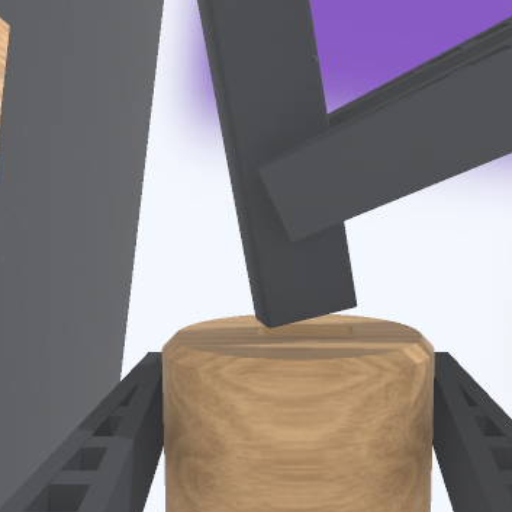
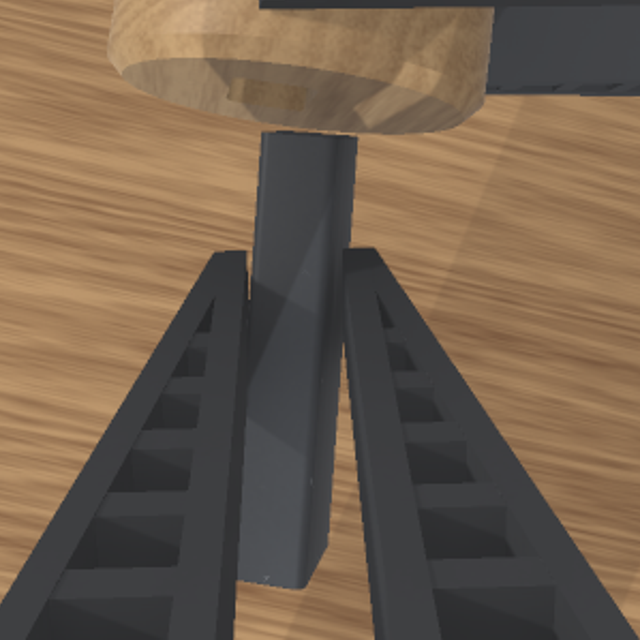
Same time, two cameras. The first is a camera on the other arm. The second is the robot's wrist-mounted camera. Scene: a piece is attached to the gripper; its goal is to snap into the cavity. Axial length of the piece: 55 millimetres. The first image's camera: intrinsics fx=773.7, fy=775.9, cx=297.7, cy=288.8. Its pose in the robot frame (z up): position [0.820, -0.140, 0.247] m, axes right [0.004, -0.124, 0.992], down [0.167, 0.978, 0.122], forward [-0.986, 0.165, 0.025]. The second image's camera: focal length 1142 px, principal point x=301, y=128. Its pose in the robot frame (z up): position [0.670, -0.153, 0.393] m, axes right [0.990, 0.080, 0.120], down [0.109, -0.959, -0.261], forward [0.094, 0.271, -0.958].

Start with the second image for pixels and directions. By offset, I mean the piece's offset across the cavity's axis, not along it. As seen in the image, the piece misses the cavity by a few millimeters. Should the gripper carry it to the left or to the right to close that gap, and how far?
To the left, 6 mm

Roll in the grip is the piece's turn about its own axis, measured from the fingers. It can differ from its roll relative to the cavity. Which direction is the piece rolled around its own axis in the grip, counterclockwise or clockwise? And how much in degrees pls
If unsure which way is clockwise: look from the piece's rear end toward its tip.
counterclockwise, 12.9°
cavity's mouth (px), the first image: x=305, y=329
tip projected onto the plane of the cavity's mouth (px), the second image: x=316, y=102
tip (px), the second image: x=311, y=133
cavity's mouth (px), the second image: x=270, y=95
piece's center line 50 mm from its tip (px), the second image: x=283, y=518

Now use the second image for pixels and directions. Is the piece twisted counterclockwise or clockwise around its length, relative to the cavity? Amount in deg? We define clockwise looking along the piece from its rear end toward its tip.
counterclockwise, 18.0°

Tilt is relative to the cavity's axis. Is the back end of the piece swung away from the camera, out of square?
Yes

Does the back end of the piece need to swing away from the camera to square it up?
No
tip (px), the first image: x=306, y=312
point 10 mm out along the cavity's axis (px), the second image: x=259, y=171
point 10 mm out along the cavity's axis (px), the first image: x=305, y=276
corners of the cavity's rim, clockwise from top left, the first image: x=259, y=324, x=351, y=324, x=355, y=335, x=256, y=335

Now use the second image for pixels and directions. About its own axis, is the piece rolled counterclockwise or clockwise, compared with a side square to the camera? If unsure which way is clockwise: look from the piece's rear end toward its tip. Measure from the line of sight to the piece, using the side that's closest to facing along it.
counterclockwise
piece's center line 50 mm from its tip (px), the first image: x=256, y=20

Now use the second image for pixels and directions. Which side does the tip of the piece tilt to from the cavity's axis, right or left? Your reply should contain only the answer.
left

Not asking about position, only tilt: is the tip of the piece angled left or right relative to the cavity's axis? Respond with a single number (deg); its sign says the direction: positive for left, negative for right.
3.5
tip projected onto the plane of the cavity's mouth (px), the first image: x=306, y=335
